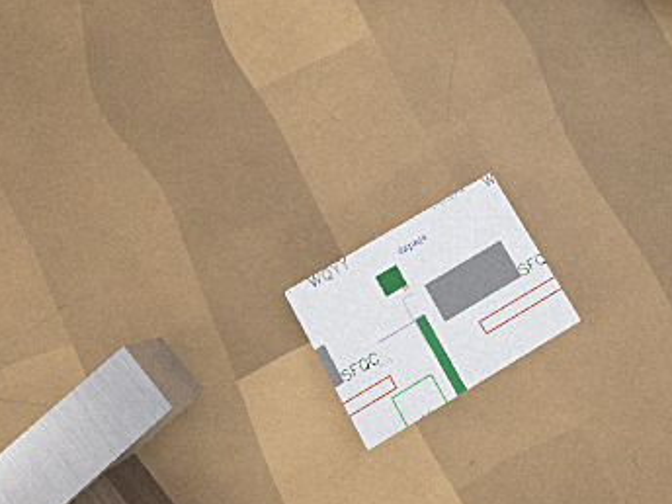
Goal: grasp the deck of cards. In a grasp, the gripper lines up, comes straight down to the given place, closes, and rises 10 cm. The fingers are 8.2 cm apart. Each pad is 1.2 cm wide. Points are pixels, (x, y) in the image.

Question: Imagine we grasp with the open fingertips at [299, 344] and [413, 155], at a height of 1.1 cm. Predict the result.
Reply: It slips out as the fingers close.
